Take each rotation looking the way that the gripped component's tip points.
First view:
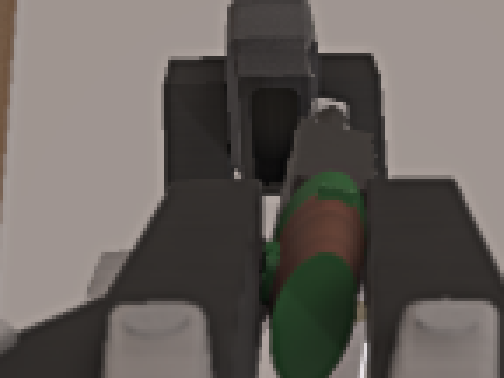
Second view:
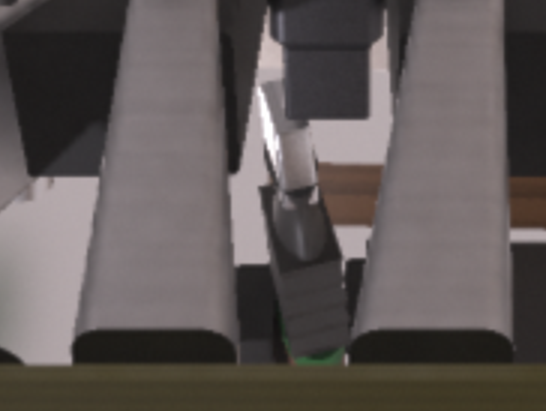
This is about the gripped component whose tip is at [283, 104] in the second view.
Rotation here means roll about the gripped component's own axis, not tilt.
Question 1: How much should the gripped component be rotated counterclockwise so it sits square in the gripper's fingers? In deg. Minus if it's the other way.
14
